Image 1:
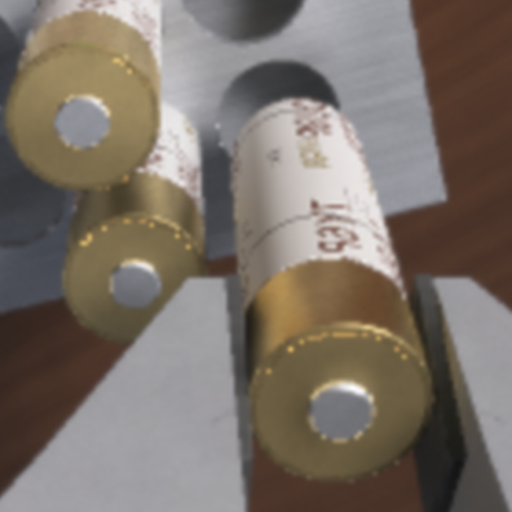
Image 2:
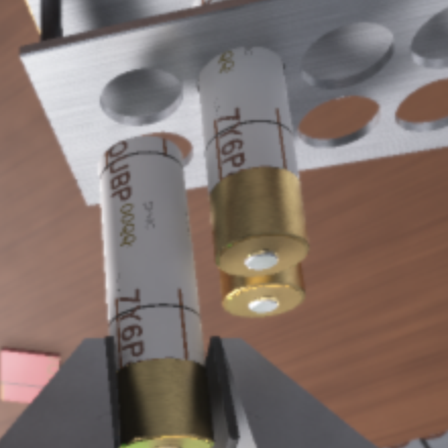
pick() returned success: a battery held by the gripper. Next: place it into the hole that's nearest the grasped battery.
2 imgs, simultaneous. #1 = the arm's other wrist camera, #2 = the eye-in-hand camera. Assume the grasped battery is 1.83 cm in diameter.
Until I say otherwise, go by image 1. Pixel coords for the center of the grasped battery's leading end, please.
(296, 160)
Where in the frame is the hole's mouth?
(278, 120)
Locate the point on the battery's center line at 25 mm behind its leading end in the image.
(309, 234)
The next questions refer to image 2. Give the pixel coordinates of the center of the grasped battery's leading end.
(140, 161)
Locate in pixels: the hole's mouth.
(141, 98)
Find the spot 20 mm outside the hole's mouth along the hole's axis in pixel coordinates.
(145, 173)
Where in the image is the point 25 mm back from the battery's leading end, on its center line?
(148, 261)
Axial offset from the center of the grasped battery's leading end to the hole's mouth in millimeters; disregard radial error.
17 mm
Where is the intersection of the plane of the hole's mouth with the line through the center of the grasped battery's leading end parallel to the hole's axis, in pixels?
(136, 98)
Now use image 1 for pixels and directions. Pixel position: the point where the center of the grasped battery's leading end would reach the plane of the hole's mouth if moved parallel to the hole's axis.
(285, 120)
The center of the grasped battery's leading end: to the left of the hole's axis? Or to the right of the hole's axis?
Right
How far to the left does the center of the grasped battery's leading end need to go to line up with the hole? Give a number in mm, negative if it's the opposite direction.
1
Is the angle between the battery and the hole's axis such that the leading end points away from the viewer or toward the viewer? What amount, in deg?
0°
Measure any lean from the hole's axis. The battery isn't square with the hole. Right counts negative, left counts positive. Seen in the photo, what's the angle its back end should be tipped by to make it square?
-2°
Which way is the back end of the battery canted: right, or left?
It's canted left.
